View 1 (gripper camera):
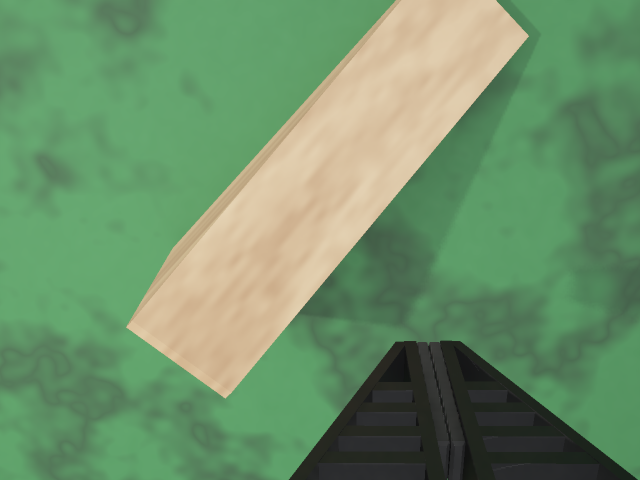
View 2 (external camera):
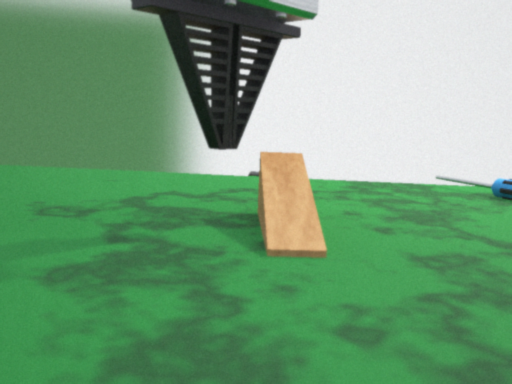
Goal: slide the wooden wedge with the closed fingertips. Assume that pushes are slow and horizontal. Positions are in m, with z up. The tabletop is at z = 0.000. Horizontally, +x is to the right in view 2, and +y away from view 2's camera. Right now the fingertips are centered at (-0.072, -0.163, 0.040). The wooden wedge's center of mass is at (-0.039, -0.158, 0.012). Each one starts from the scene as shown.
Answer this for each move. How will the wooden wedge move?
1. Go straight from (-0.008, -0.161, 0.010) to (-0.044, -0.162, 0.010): It slides, and turns clockwise by about 40° (seen from above).
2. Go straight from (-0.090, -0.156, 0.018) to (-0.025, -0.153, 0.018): It slides, and turns clockwise by about 40° (seen from above).
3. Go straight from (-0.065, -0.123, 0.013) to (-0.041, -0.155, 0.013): It slides, and turns clockwise by about 10° (seen from above).
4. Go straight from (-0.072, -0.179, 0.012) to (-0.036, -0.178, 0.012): It slides, and turns counterclockwise by about 30° (seen from above).
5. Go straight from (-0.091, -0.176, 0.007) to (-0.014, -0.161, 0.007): It slides, and turns counterclockwise by about 40° (seen from above).
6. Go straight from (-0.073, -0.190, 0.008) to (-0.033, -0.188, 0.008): It slides, and turns counterclockwise by about 30° (seen from above).
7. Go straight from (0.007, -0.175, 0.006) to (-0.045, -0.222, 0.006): It slides, and turns clockwise by about 15° (seen from above).
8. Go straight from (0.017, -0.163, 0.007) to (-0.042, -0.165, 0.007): It slides, and turns clockwise by about 35° (seen from above).
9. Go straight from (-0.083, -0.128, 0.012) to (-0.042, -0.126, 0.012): It slides, and turns clockwise by about 20° (seen from above).
